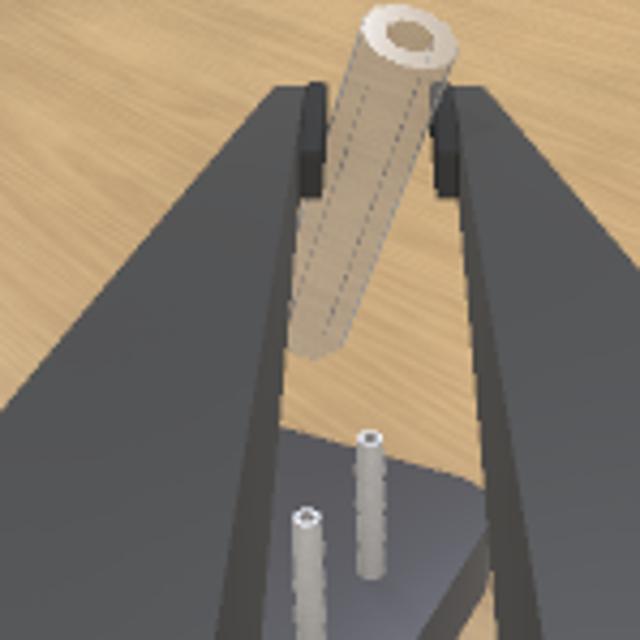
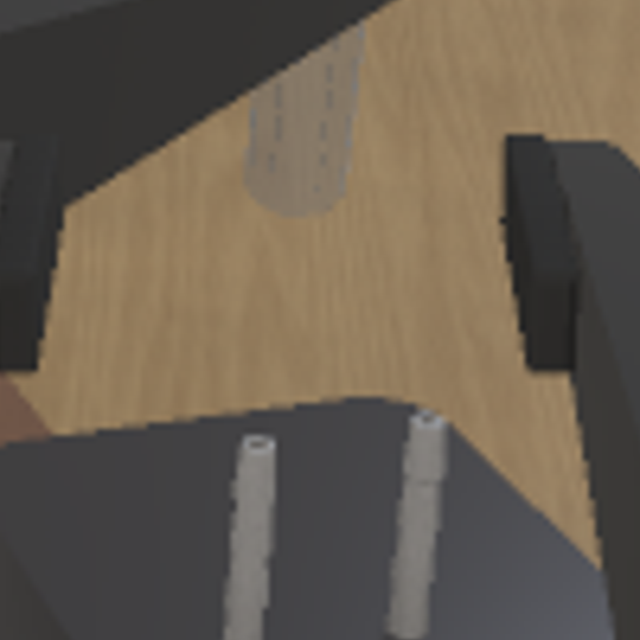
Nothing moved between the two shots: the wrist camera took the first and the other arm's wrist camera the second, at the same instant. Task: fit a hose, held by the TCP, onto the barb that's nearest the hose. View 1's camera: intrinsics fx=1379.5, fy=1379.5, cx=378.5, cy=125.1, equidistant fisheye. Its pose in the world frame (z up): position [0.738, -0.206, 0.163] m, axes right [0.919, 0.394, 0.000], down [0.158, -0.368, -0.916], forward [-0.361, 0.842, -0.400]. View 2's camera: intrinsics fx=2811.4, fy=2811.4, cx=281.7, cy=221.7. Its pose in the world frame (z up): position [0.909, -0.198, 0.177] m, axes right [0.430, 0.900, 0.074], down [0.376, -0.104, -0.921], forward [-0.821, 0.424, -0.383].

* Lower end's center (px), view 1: [306, 326]
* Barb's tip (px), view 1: [306, 517]
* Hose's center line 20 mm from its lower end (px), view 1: [345, 218]
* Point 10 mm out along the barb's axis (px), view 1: [304, 459]
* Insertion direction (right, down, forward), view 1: [0.00, 0.92, 0.40]
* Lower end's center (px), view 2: [295, 183]
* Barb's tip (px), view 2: [258, 443]
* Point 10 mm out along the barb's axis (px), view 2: [265, 358]
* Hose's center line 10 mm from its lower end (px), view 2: [302, 112]
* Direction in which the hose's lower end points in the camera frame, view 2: [-0.07, 0.70, 0.71]
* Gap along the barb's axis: 29.6 mm
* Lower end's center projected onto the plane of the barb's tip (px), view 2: [274, 441]
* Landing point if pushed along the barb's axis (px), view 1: [312, 509]
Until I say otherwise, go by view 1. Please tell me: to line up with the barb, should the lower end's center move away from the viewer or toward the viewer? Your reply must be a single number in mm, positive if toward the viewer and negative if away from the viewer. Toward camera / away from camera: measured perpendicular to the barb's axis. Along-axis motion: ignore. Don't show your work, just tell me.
1.6
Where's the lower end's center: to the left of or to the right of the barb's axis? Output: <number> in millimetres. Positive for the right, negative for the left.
0.9
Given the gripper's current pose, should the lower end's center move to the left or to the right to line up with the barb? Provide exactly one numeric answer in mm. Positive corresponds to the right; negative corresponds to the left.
-0.9
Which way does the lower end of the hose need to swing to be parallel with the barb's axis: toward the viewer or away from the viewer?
Toward
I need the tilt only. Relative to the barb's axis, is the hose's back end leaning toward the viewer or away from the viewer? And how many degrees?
Toward, 19°
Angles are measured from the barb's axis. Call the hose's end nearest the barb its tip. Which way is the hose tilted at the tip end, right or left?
Left
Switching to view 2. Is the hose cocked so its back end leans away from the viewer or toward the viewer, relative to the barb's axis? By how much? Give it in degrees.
Toward, 23°
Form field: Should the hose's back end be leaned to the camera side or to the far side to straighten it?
The back end should be leaned 23° to the far side.
